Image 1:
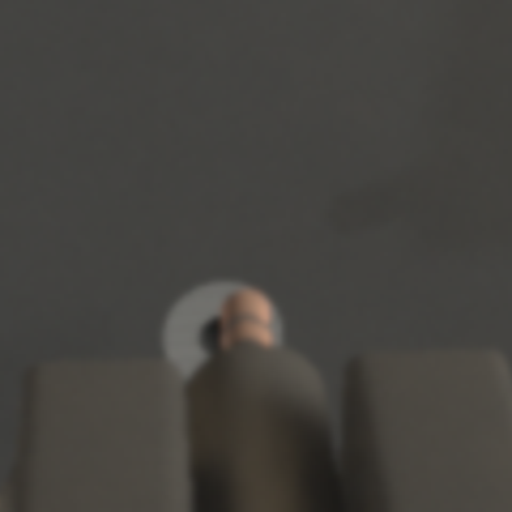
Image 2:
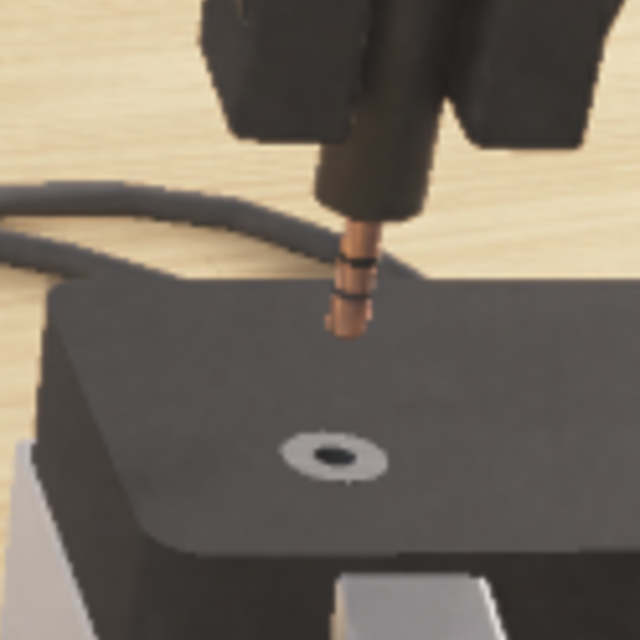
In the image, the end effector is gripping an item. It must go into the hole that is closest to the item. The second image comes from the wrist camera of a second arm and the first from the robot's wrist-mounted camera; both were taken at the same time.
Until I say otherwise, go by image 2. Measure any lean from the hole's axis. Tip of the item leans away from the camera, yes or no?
Yes
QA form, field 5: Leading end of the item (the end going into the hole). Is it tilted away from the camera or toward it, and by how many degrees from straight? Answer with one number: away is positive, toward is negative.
6°
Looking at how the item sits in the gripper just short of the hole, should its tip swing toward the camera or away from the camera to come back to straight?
Its tip should swing 6° toward the camera.
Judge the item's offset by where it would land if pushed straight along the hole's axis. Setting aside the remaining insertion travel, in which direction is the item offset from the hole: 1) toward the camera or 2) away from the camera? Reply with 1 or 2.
2
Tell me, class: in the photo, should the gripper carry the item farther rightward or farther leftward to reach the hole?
It should carry it farther rightward.
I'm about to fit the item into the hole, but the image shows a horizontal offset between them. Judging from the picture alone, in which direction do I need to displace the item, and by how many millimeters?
Right, 0.7 mm.
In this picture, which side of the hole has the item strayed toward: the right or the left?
It has strayed toward the left.
